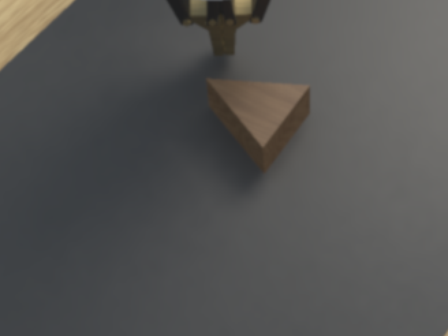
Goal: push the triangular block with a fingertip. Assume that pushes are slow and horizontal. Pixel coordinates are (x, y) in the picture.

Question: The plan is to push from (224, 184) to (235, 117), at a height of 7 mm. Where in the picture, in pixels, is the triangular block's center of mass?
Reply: (260, 117)

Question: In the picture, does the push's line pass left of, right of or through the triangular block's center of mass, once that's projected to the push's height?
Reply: Left of it

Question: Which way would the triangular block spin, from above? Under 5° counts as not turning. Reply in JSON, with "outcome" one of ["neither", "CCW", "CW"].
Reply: {"outcome": "CW"}
